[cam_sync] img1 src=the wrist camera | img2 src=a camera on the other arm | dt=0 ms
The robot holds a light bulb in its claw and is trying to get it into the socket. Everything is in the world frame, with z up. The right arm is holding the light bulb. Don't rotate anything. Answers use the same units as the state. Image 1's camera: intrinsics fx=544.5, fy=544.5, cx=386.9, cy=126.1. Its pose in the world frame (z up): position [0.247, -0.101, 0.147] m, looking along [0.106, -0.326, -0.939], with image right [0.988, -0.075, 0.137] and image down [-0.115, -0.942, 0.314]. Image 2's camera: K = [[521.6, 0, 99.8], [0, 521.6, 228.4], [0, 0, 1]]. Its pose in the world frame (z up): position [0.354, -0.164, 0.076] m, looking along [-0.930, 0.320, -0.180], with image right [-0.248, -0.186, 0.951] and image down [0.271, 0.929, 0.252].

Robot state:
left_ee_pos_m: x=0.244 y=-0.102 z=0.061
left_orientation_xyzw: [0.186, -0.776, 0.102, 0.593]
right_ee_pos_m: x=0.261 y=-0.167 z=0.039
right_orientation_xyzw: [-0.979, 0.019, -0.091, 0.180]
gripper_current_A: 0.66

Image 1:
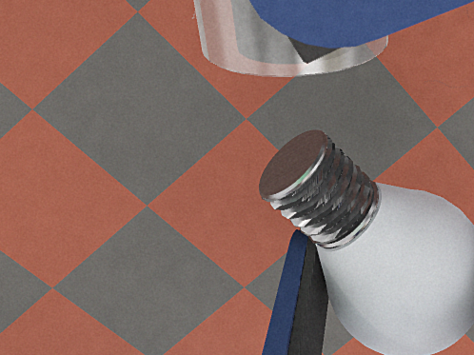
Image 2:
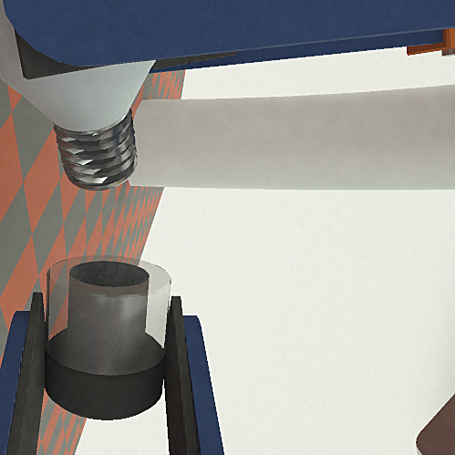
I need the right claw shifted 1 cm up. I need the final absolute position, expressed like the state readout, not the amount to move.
x=0.261 y=-0.167 z=0.049
